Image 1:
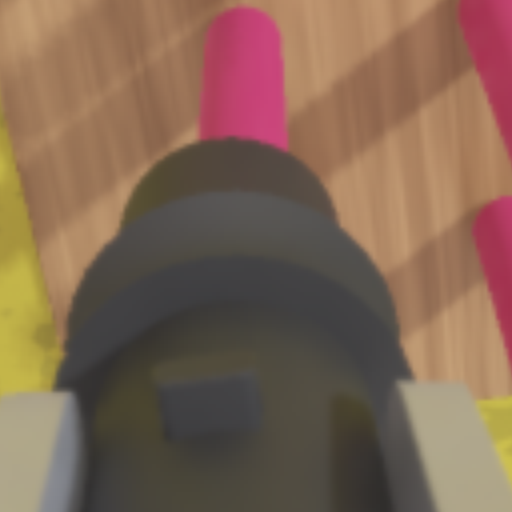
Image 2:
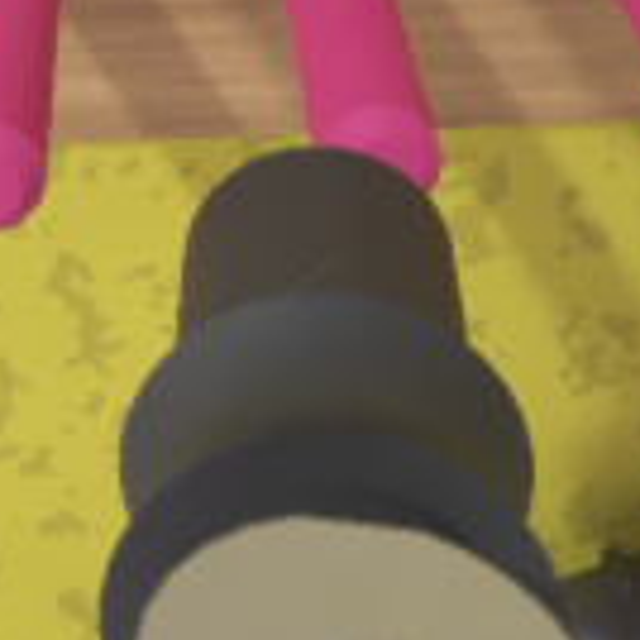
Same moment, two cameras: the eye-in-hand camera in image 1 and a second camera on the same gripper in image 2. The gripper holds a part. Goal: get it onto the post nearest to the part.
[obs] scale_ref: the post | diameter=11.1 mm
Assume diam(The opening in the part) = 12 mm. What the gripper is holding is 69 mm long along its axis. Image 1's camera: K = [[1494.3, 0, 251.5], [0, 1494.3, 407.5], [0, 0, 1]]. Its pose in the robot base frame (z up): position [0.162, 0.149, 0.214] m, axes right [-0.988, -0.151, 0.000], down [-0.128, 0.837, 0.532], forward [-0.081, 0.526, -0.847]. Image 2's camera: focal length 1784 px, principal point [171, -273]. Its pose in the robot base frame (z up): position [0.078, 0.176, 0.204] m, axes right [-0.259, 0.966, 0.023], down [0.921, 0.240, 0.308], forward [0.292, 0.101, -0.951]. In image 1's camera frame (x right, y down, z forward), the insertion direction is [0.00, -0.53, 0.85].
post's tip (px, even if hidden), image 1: [240, 249]
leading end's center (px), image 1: [229, 243]
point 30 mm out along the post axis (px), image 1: [238, 398]
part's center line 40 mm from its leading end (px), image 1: [235, 442]
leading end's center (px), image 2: [318, 264]
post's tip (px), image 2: [382, 174]
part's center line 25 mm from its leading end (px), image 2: [325, 480]
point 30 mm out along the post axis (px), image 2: [440, 409]
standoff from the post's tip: 12.5 mm
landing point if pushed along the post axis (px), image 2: [303, 177]
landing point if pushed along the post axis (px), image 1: [231, 190]
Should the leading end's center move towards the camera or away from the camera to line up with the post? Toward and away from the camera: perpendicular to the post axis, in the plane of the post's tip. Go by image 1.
away
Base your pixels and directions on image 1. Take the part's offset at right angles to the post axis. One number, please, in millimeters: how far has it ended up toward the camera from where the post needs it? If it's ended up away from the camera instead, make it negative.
+6.7 mm
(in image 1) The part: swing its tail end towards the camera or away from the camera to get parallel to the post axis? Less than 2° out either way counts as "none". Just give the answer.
away
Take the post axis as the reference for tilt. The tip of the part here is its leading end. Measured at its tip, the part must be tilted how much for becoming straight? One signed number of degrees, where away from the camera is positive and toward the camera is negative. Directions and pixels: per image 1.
-5°
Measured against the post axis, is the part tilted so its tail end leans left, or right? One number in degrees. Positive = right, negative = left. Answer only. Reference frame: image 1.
1
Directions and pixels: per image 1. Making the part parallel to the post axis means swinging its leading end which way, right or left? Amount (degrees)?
right, 1°
